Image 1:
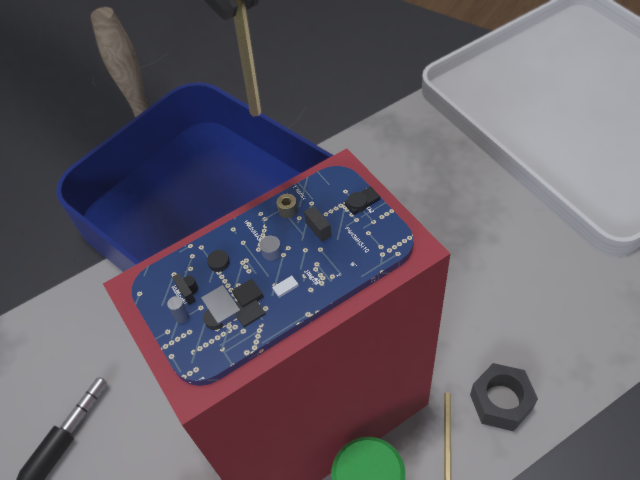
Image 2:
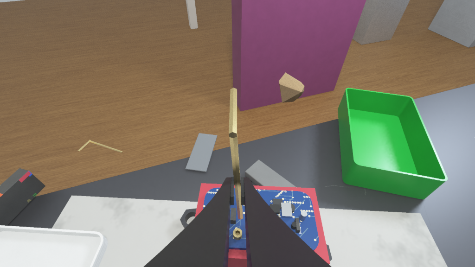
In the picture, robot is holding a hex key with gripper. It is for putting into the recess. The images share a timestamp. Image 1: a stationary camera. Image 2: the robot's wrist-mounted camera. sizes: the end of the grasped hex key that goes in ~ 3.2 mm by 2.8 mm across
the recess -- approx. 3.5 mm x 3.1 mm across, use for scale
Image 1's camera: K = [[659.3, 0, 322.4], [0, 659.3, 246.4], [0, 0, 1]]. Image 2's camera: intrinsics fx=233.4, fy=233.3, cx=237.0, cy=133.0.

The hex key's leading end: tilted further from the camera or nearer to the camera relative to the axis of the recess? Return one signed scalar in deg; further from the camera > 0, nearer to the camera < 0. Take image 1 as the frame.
-1.3

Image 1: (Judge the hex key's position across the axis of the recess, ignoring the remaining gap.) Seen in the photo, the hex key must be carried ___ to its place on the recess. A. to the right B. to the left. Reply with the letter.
A

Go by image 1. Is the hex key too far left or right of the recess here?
left

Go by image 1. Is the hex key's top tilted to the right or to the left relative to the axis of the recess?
right

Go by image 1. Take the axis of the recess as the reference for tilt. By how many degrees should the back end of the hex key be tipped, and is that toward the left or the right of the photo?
2.4°, toward the left.

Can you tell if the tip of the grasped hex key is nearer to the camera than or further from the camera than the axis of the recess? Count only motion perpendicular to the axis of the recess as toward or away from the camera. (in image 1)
further

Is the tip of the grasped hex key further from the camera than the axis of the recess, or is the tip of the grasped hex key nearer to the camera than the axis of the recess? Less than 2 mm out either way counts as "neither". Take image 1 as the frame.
further

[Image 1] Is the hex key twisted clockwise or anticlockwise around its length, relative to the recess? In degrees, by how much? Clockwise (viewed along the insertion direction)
Unclear from this view: somewhere between 21.0 deg clockwise and 10.0 deg anticlockwise. A closer look or another angle would help.
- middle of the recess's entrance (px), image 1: (286, 201)
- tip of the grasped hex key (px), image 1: (255, 113)
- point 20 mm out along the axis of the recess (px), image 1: (278, 160)
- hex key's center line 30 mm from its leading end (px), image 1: (241, 22)
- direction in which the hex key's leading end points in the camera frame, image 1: [0.04, 0.59, 0.80]
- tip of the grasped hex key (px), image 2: (240, 217)
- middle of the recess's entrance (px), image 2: (237, 232)
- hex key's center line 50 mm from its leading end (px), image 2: (235, 165)
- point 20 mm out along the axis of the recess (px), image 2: (237, 220)
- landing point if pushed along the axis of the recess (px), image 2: (240, 240)
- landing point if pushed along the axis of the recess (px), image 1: (273, 194)
